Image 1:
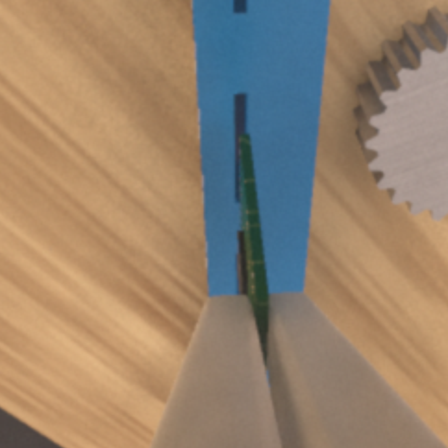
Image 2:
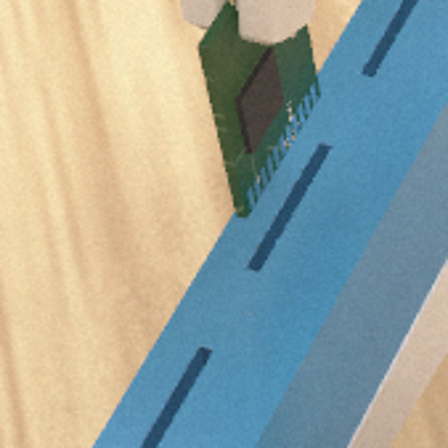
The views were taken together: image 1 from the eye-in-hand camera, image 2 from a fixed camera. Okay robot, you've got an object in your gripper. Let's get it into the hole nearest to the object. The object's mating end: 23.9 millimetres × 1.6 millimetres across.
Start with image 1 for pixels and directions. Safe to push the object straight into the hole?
Yes. It's lined up and straight, so slide it straight in.
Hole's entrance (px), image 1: (240, 152)
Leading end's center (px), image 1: (244, 190)
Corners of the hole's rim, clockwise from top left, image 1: (234, 94), (246, 93), (246, 202), (235, 202)
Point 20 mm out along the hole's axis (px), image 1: (249, 233)
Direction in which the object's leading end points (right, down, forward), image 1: [-0.02, -0.70, 0.71]
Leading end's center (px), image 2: (279, 155)
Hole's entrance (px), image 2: (289, 205)
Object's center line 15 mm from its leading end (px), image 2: (263, 78)
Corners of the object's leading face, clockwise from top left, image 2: (310, 93), (321, 96), (247, 220), (236, 217)
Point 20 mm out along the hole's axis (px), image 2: (269, 105)
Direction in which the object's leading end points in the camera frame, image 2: [0.10, 0.65, 0.75]
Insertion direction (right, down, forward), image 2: [0.10, 0.65, 0.75]
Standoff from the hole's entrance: 0.0101 m
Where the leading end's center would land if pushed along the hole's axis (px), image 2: (289, 205)
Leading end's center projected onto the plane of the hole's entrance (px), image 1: (240, 152)
